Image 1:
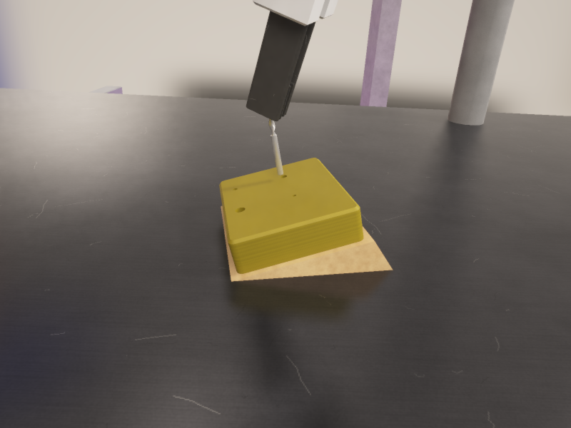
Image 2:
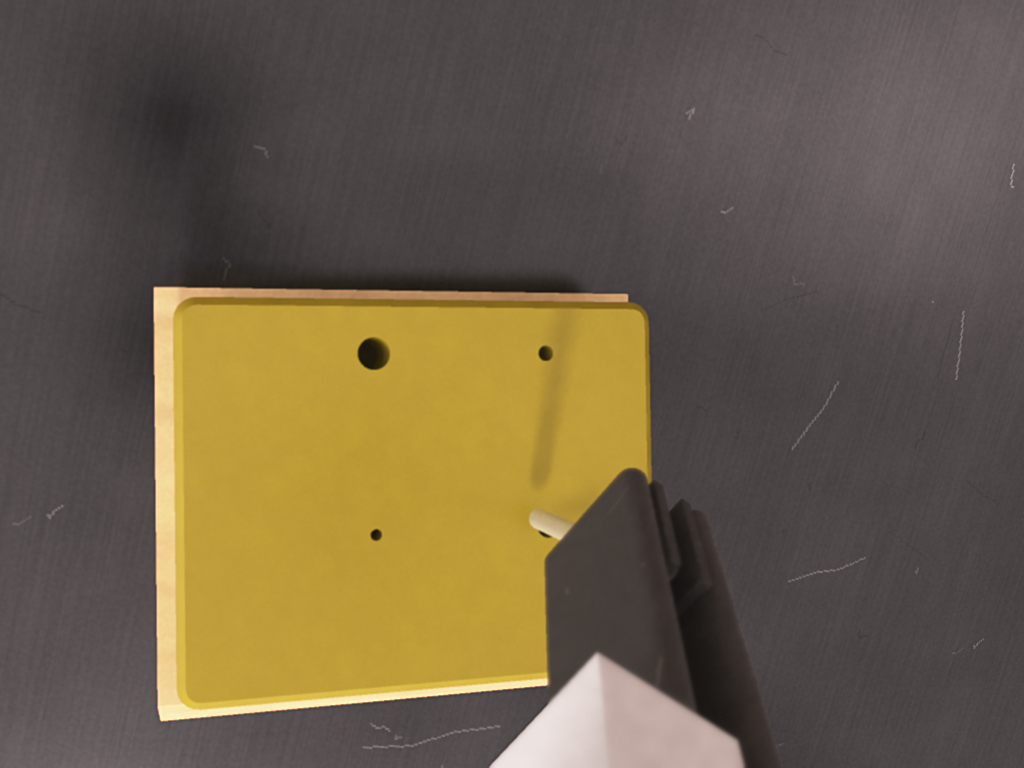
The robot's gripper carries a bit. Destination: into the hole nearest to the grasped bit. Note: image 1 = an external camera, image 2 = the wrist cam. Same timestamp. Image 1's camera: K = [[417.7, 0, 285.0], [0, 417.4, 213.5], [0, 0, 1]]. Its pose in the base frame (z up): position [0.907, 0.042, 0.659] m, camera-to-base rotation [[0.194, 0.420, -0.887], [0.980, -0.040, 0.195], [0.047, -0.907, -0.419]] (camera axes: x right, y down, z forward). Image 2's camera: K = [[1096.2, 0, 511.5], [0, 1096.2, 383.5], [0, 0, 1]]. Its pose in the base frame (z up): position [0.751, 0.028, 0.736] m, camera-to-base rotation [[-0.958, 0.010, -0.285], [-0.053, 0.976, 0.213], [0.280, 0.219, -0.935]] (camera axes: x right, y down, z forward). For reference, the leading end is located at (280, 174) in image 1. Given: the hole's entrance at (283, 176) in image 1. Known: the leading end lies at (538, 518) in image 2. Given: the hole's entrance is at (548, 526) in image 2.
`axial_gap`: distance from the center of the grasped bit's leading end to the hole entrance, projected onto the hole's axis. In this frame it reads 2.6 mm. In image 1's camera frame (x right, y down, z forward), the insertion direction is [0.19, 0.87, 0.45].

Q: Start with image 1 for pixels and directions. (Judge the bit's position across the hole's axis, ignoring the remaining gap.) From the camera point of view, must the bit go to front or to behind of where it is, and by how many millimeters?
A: To behind, 2.6 mm
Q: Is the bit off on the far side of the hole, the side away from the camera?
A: No
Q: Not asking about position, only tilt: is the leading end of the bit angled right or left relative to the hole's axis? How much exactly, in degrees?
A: left, 1.9°
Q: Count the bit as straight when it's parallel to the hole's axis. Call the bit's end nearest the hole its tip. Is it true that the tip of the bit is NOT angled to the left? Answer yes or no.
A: no
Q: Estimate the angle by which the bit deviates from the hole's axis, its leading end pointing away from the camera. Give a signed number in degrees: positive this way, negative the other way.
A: +1.2
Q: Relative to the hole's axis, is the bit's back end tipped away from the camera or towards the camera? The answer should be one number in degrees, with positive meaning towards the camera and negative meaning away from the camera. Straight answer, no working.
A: +1.2
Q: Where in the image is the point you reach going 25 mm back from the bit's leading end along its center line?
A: (272, 129)
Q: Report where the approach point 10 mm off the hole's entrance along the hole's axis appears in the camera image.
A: (280, 159)
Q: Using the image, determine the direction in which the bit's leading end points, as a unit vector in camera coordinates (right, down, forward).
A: [0.16, 0.87, 0.47]
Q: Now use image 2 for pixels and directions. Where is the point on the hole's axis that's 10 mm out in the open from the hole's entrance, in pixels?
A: (570, 533)
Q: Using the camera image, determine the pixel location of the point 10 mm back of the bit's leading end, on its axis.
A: (558, 526)
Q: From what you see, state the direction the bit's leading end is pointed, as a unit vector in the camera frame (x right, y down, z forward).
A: [-0.26, -0.01, 0.97]
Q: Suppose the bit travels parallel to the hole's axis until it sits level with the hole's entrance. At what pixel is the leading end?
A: (533, 516)
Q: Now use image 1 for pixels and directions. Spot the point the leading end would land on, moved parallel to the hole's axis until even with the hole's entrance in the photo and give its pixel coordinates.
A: (281, 178)
